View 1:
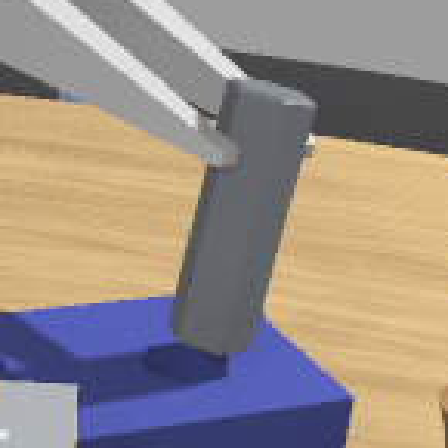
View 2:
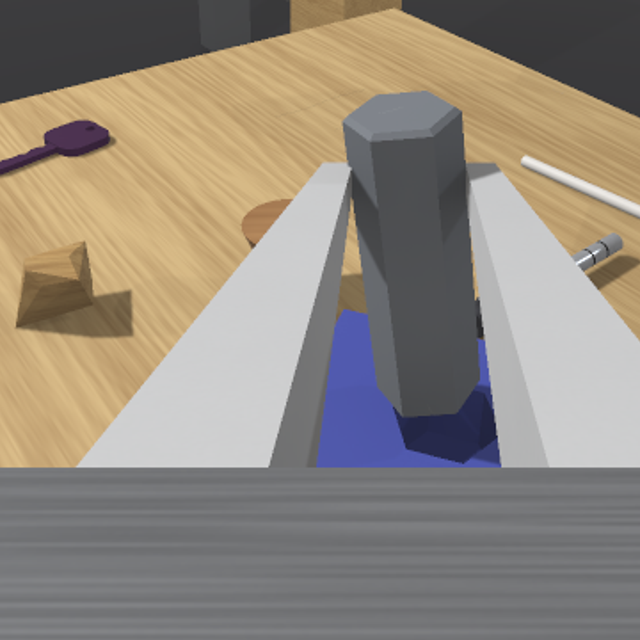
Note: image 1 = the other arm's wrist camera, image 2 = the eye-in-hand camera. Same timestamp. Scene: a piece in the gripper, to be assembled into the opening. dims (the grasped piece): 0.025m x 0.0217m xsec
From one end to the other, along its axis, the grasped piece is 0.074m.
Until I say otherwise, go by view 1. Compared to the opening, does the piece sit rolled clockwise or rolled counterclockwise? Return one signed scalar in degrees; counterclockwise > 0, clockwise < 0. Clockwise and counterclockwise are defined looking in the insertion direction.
16

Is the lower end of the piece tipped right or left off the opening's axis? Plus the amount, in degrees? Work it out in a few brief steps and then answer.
Lower end at [208, 339]
50 mm back along its center line: [251, 172]
If it were straight, that would be at [229, 172]
The difference has a component of 22.3 px right
At about 3.75 px/mm, that's 22.3 / 3.75 = 5.9 mm
Its back end leans asin(5.9 / 50) = 7° that way, so its lower end points left
So: 7° left

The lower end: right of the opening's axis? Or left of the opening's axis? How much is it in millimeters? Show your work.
Lower end at [208, 339], opening at [185, 362]
Gap along the axis ≈ 7.3 mm
Pushed straight in, it lands at [205, 362]
Its miss has a component of 19.6 px right
Scale that way ≈ 3.51 px/mm
Offset = 19.6 / 3.51 = 5.6 mm
So: 5.6 mm right

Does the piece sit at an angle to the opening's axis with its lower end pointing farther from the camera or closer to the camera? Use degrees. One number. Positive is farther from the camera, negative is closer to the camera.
-4
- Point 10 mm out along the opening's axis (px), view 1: [189, 330]
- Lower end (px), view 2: [429, 386]
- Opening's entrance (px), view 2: [446, 419]
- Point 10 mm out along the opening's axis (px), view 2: [449, 388]
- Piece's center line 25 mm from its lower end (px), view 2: [420, 302]
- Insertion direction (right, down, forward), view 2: [-0.05, 0.89, 0.46]
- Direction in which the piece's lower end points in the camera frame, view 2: [0.09, 0.90, 0.42]
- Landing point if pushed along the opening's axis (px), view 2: [427, 409]

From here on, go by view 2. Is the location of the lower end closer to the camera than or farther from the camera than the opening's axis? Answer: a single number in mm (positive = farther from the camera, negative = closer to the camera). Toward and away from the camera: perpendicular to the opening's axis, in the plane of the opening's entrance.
2.8

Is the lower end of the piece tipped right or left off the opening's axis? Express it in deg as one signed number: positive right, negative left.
8

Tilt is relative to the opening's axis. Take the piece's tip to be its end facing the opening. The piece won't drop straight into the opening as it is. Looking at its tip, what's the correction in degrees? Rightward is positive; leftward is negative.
-8°
